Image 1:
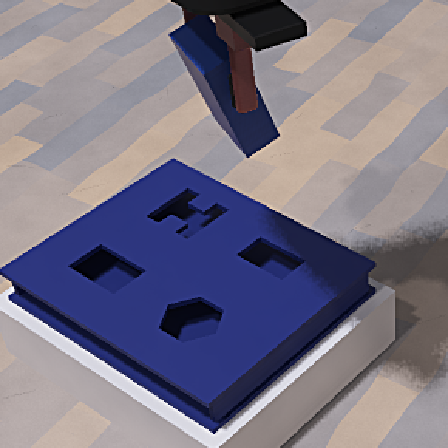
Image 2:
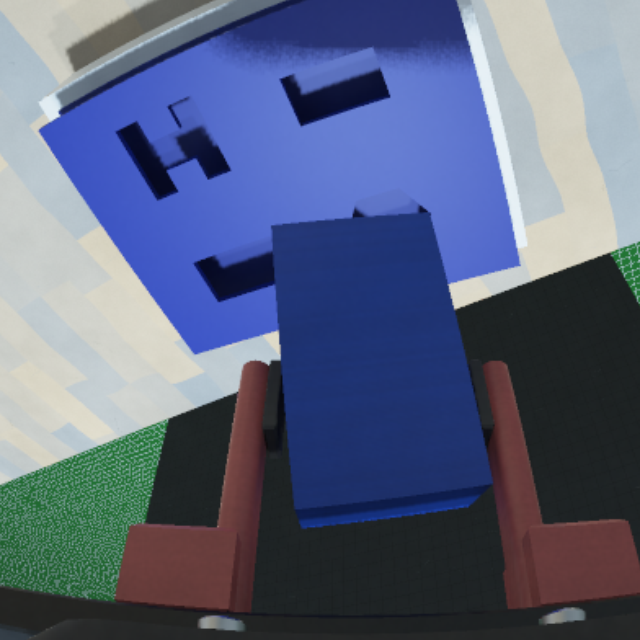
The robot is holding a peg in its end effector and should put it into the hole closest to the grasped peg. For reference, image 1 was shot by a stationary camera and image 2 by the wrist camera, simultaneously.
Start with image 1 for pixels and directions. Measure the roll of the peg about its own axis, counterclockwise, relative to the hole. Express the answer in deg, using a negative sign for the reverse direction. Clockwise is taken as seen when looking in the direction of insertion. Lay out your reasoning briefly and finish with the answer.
Across its leading end, its midline runs from [230, 138] to [263, 116]
Matched to the hole, that would run from [235, 141] to [259, 113]
So it's rolled about 20° clockwise
=> -20
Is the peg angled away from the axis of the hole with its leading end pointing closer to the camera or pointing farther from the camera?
farther
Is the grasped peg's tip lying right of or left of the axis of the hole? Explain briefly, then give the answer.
Leading end at [247, 127], hole at [271, 257]
Gap along the axis ≈ 81.6 mm
Pushed straight in, it lands at [263, 266]
Its miss has a component of 8.3 px left
Scale that way ≈ 2.02 px/mm
Offset = 8.3 / 2.02 = 4.1 mm
=> left
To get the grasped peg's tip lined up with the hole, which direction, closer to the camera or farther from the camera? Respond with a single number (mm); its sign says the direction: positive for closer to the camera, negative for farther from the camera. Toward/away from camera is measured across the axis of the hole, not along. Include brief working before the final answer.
Image 1: leading end at [247, 127], hole at [271, 257]
Image 2: leading end at [350, 245], hole at [335, 87]
Let g be the gap along the axis, d the offset away from image 1's camera, and s the offset to the right in image 1
s ≈ -4.1 mm
In image 1 it looks 57.8 mm out along the axis: 0.76 g + 0.65 d = 57.8
In image 2 it looks 4.5 mm across the axis (right is positive): -0.94 d + 0.35 s = 4.5
Solving: g = 81.5 mm, d = -6.3 mm
=> -6.3
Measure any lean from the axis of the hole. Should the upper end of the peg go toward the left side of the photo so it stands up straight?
No
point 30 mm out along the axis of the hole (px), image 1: [265, 210]
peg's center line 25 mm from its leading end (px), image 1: [227, 89]
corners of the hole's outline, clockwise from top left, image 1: [236, 254], [260, 236], [305, 260], [281, 279]
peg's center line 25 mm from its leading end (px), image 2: [368, 357]
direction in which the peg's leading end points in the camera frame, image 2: [-0.13, -0.90, 0.41]
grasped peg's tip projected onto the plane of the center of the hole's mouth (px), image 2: [348, 105]
